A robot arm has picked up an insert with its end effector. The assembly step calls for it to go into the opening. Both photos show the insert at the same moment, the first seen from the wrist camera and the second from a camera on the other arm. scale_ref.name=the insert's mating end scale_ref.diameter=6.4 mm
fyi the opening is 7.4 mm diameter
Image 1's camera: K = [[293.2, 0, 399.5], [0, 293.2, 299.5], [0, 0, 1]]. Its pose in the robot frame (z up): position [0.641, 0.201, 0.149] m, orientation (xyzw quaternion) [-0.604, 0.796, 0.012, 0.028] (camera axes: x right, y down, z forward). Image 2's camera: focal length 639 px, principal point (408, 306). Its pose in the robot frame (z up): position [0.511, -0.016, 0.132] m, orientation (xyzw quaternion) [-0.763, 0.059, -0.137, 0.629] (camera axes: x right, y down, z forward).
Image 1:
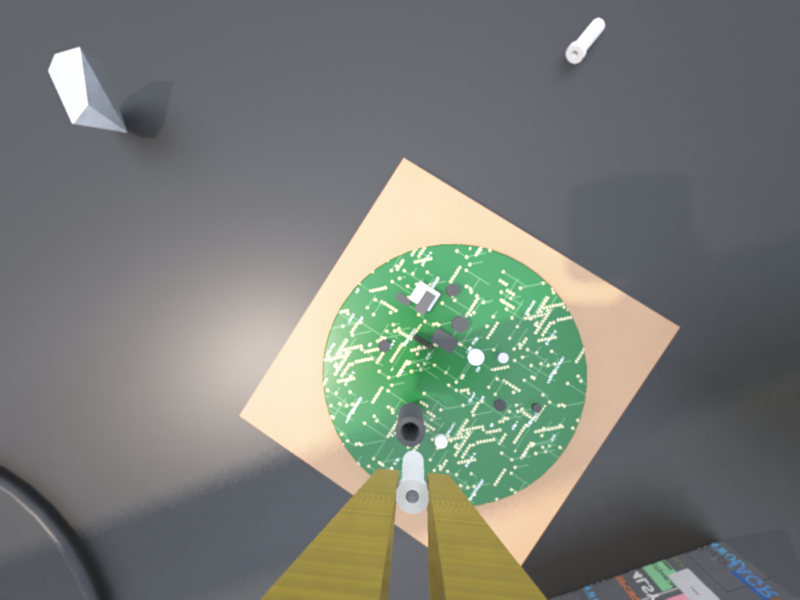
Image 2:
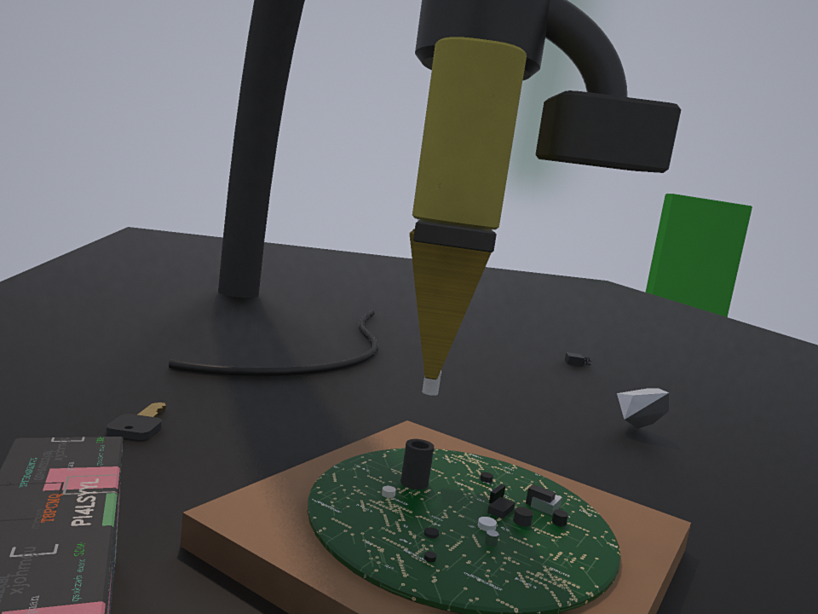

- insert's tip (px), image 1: (413, 460)
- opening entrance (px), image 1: (410, 432)
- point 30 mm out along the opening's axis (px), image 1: (407, 477)
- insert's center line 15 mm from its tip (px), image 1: (412, 491)
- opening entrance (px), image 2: (420, 444)
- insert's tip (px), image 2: (430, 392)
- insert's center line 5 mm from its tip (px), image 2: (431, 380)
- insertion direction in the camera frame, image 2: [-0.14, 0.98, 0.17]
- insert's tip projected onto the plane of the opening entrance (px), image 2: (422, 446)
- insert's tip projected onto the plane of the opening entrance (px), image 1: (413, 429)
